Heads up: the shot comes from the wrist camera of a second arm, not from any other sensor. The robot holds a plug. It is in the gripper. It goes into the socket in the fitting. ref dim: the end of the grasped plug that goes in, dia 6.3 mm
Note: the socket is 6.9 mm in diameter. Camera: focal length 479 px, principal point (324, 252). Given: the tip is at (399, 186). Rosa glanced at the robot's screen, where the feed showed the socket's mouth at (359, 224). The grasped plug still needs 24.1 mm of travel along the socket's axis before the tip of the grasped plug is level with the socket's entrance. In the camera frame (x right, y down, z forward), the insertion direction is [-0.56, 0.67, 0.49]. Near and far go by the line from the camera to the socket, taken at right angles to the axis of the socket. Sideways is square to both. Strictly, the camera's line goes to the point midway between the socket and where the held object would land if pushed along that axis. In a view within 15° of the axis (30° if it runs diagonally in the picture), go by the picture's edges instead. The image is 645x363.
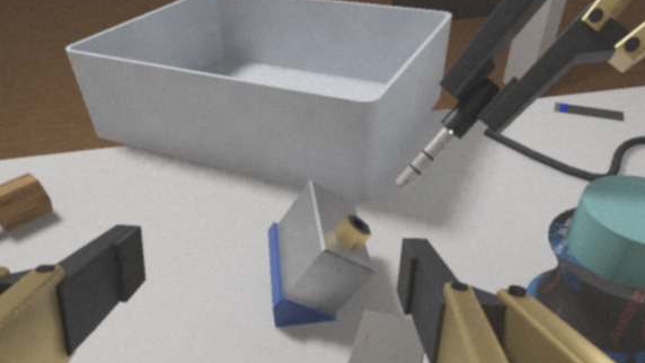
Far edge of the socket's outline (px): (361, 222)
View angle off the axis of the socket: 66 degrees
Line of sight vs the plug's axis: 86 degrees
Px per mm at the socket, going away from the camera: 0.9
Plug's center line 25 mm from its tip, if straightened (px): (440, 140)
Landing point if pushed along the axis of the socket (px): (365, 226)

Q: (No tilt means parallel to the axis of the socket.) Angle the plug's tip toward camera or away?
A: away

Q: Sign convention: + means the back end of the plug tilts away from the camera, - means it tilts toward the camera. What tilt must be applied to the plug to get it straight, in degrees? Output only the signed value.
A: -14
